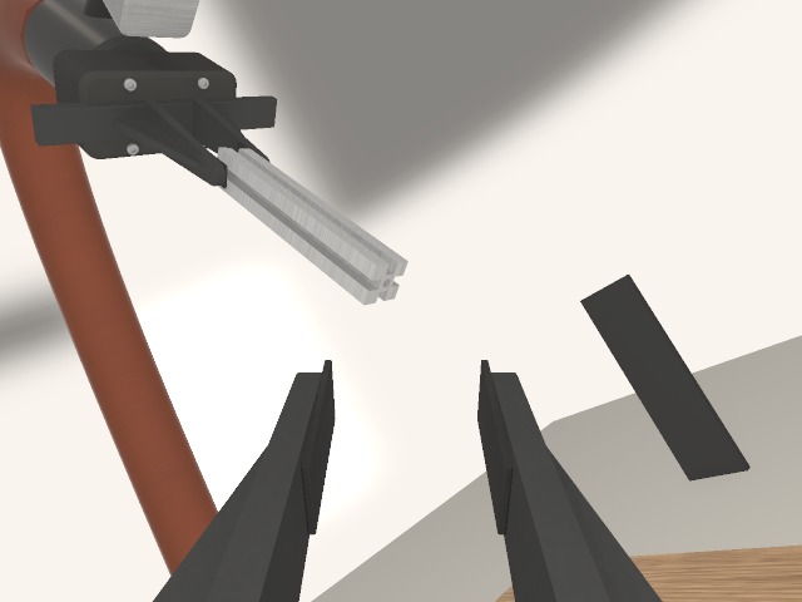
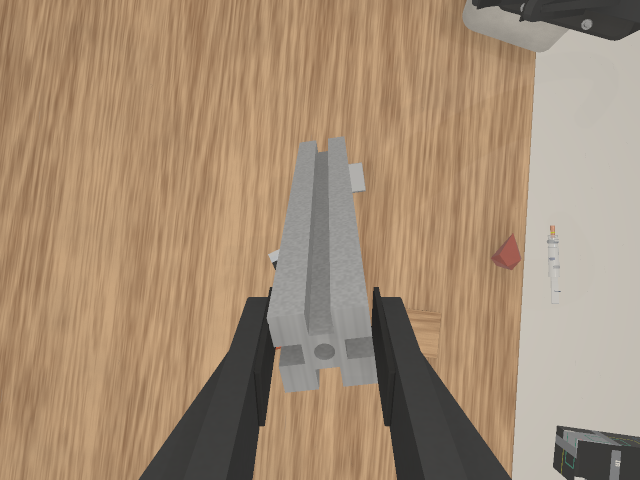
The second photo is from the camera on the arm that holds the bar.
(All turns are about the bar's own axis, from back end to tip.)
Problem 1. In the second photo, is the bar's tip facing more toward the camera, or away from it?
away
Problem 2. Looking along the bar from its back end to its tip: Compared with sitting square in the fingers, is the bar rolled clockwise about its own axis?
no
